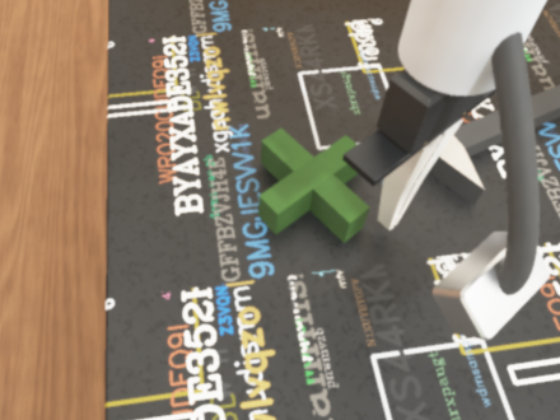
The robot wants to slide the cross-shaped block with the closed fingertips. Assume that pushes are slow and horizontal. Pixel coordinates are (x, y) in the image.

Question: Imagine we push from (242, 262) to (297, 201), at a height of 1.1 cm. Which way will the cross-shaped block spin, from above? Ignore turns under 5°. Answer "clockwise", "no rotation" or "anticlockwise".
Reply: no rotation
